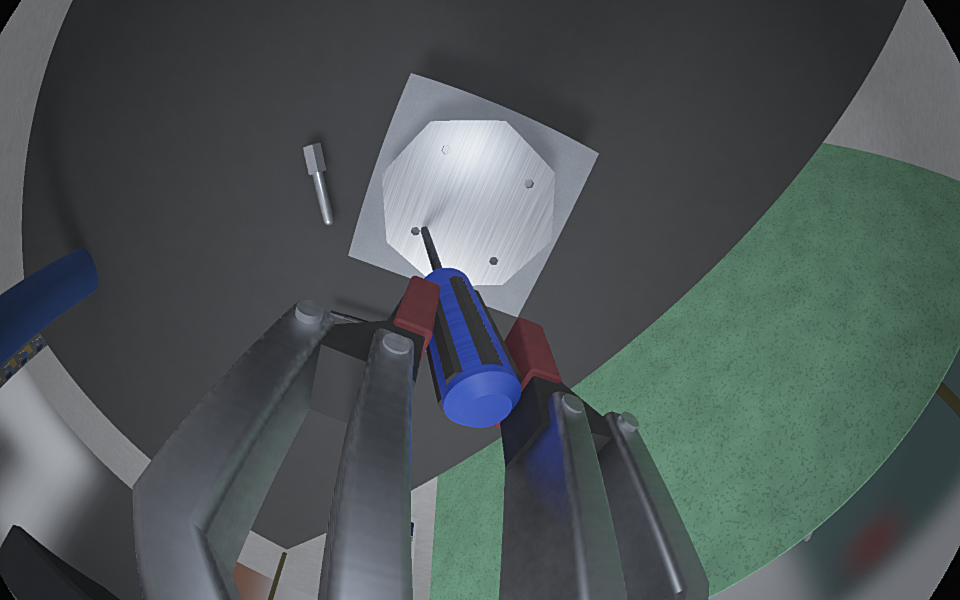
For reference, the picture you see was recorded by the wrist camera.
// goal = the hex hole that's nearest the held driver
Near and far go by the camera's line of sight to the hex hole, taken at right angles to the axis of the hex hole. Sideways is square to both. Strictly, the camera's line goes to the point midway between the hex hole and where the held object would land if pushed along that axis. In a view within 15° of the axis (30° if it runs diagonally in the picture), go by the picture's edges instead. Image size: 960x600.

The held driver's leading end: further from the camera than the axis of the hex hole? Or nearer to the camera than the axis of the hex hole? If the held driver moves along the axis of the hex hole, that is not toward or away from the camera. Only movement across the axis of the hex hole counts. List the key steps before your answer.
Tip at [424, 229], hex hole at [415, 231]
Gap along the axis ≈ 2.1 mm
Pushed straight in, it lands at [424, 228]
Its miss has a component of 6.9 px nearer to the camera
Scale that way ≈ 2.13 px/mm
Offset = 6.9 / 2.13 = 3.2 mm
Answer: Nearer
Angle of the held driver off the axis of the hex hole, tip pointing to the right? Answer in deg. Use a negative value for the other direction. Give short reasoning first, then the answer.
Tip at [424, 229]
50 mm back along its center line: [442, 283]
If it were straight, that would be at [404, 268]
The difference has a component of 40.9 px to the right
At about 3.2 px/mm, that's 40.9 / 3.2 = 12.8 mm
Its tail end leans asin(12.8 / 50) = 15° that way, so its tip points to the left
Answer: -15
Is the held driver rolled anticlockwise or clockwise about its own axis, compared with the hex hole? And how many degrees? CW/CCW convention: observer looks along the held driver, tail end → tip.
Unclear from this view: somewhere between 6 degrees clockwise and 24 degrees anticlockwise. A closer look or another angle would help.
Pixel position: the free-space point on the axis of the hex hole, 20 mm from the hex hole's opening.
[407, 243]
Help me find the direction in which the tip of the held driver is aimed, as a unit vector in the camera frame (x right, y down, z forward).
[-0.24, -0.53, 0.81]
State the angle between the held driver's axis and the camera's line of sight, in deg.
21 degrees
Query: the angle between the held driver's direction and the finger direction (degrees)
15 degrees
